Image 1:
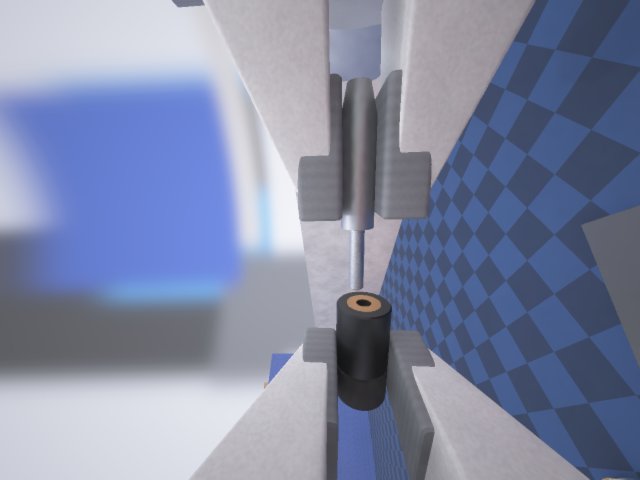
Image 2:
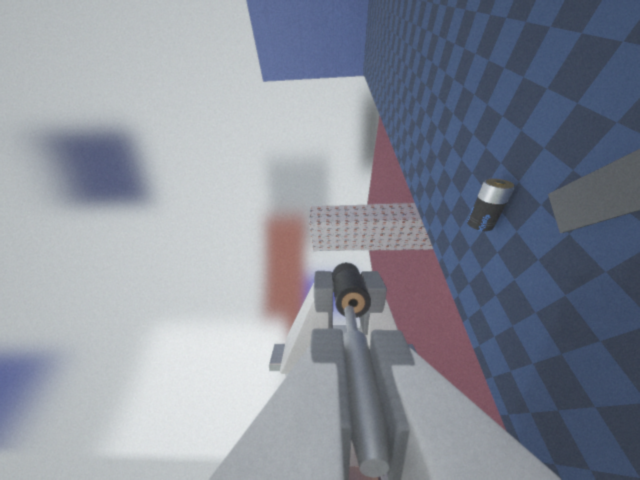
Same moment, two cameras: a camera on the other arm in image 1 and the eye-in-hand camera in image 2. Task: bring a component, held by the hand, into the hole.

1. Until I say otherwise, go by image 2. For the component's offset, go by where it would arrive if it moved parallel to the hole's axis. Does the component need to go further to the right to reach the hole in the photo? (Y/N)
Y

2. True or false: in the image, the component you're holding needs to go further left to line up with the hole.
False

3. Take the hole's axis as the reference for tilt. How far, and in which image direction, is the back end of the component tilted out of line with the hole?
2° to the left

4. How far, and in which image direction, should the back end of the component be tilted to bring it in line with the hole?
2° to the right

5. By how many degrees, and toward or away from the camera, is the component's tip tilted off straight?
2 degrees, toward the camera.

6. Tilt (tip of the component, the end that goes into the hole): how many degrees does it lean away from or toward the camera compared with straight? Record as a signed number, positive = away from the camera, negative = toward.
-2°

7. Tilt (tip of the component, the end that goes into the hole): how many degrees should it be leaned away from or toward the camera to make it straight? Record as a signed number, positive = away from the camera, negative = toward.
2°
